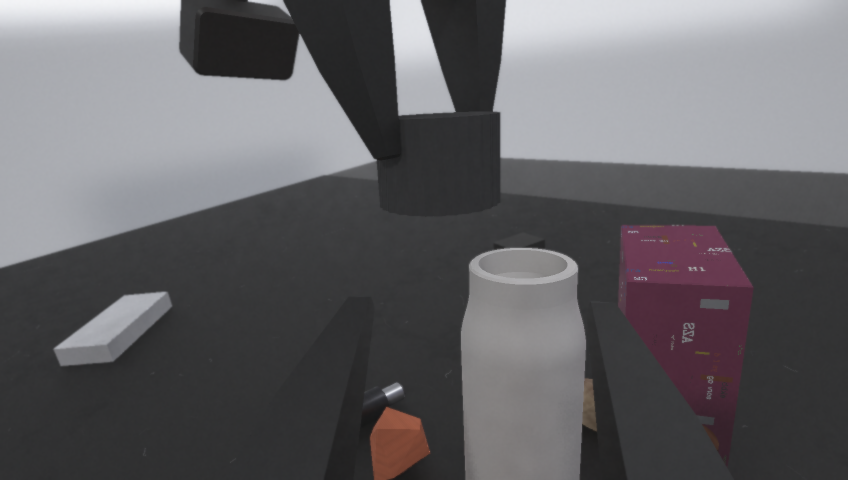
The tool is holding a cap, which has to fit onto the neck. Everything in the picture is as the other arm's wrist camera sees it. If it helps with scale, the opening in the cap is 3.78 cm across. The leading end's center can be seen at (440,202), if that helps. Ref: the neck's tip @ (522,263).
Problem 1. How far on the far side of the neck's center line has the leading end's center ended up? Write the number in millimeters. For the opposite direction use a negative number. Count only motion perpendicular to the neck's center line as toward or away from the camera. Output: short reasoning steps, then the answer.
Leading end at (440,202), neck at (522,263)
Gap along the axis ≈ 20.7 mm
Pushed straight on, it lands at (442,256)
Its miss has a component of 7.8 px away from the camera
Scale that way ≈ 0.89 px/mm
Offset = 7.8 / 0.89 = 8.8 mm
=> 8.8
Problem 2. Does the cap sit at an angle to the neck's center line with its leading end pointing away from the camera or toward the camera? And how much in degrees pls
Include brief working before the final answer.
If it were straight, the cap would be seen about 78° from end-on
It's seen about 78° from end-on
Its rear end leans 78 - 78 = 0°
=> 0°
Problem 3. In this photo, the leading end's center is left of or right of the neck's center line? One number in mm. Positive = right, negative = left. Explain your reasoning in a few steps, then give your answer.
Leading end at (440,202), neck at (522,263)
Gap along the axis ≈ 20.7 mm
Pushed straight on, it lands at (442,256)
Its miss has a component of 79.6 px left
Scale that way ≈ 2.79 px/mm
Offset = 79.6 / 2.79 = 28.5 mm
=> -28.5
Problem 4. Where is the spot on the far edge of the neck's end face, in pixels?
(518,247)
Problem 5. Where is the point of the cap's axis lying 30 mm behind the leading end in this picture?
(436,116)
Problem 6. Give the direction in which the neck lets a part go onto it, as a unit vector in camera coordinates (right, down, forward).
[0.05, 0.96, 0.28]
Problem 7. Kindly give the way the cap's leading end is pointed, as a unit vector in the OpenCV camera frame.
[0.05, 0.96, 0.29]
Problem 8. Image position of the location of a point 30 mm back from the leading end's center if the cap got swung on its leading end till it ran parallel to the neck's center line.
(436,116)
